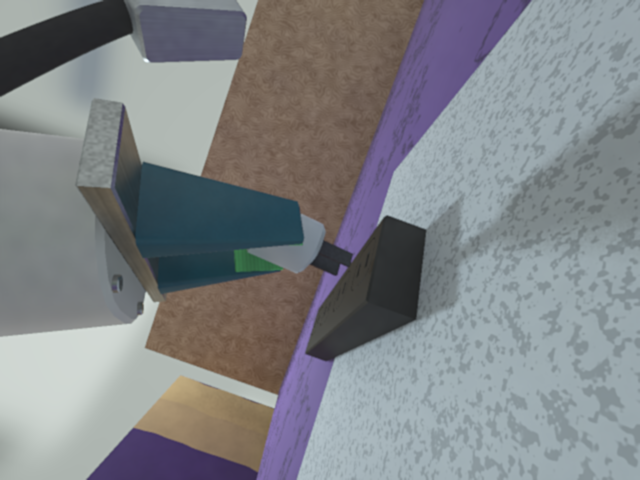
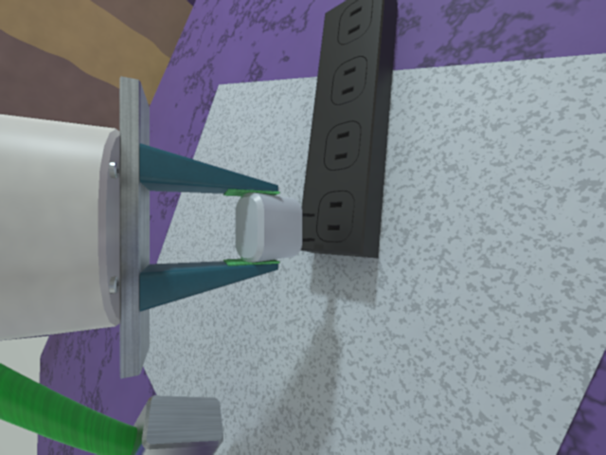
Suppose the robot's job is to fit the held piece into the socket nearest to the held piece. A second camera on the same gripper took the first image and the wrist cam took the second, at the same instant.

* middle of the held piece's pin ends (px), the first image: (344, 265)
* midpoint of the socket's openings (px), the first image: (362, 264)
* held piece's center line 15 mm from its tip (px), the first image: (314, 251)
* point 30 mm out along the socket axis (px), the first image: (304, 243)
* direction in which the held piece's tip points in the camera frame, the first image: [0.89, 0.41, 0.19]
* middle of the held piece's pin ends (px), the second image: (310, 227)
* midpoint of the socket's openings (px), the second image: (334, 216)
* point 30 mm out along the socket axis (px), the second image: (300, 201)
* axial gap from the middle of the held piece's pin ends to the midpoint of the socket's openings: 9.7 mm
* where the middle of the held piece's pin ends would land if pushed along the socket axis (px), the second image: (320, 230)
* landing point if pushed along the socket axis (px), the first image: (365, 273)
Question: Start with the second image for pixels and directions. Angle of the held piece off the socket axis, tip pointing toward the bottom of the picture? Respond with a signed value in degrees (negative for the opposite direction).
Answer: -11
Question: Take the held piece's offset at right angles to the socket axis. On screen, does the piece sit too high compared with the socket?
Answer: No
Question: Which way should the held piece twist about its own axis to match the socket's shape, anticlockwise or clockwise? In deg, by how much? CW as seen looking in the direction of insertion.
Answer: 0°
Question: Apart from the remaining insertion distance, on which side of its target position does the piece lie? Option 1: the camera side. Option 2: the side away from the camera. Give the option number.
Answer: 2
